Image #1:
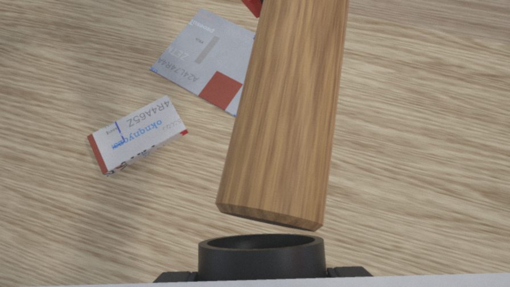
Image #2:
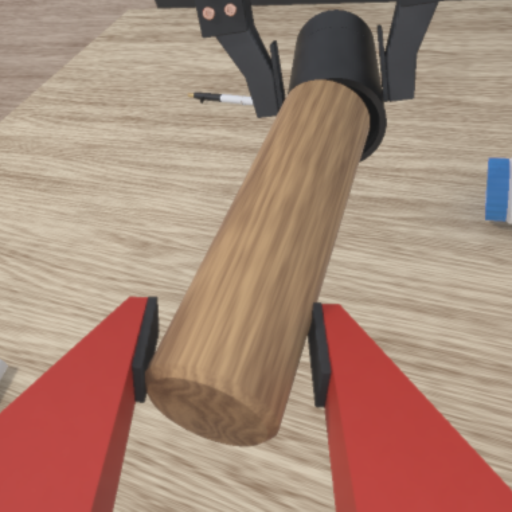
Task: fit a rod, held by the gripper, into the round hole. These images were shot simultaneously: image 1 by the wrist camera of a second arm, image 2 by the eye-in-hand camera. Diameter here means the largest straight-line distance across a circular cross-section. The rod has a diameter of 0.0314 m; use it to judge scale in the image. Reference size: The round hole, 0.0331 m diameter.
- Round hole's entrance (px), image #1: (260, 240)
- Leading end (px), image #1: (266, 221)
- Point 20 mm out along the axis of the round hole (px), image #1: (258, 175)
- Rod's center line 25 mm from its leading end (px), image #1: (281, 140)
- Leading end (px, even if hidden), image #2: (326, 115)
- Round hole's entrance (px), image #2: (334, 125)
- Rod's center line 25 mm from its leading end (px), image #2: (308, 159)
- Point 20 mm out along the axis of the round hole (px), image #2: (334, 153)
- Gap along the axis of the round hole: 5.9 mm
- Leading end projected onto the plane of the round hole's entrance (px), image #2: (326, 108)
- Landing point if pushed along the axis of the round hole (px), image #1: (267, 243)
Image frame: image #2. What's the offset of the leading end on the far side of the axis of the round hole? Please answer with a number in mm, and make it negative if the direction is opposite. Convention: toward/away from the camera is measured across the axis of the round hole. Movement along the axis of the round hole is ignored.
-7.2
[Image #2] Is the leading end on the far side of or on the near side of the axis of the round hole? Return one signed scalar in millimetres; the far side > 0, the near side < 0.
-7.2
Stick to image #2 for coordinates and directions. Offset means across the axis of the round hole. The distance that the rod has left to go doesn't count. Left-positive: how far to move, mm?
-2.9 mm
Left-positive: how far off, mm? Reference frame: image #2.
2.9 mm
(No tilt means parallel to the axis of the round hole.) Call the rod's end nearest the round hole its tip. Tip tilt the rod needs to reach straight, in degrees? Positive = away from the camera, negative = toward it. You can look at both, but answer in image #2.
+7°
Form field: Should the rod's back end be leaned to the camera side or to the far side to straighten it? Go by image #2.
The back end should be leaned 7° to the camera side.
